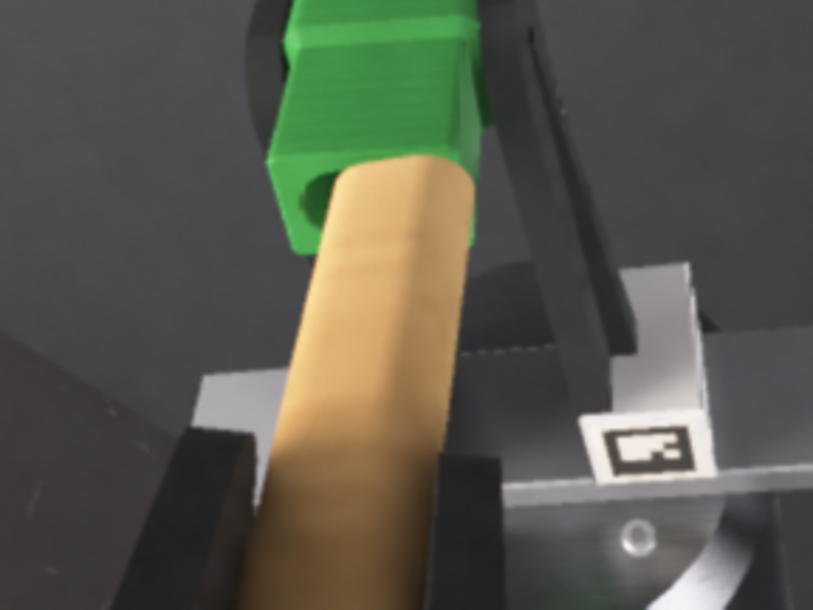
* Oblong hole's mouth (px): (371, 205)
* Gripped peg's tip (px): (404, 189)
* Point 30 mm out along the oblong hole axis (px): (330, 472)
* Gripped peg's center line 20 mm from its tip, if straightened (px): (382, 366)
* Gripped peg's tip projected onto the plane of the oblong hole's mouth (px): (410, 148)
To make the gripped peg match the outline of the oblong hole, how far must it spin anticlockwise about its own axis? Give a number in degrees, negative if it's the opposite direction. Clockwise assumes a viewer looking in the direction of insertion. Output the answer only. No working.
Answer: -10
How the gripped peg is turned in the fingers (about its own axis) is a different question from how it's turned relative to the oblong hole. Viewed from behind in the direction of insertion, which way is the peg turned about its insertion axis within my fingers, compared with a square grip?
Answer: Anticlockwise
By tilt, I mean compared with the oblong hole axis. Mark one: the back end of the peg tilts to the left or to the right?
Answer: left
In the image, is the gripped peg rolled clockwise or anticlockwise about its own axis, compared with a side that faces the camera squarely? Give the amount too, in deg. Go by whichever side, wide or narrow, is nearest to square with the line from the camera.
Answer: 26° anticlockwise
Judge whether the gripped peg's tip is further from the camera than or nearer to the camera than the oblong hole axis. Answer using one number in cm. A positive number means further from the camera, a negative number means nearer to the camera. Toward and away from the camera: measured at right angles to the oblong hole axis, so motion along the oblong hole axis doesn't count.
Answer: -0.87
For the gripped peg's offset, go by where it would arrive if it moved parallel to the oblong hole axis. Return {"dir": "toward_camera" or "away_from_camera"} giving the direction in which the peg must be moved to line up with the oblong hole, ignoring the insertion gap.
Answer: {"dir": "away_from_camera"}
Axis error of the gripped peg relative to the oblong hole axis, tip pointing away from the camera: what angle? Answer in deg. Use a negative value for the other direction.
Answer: -1
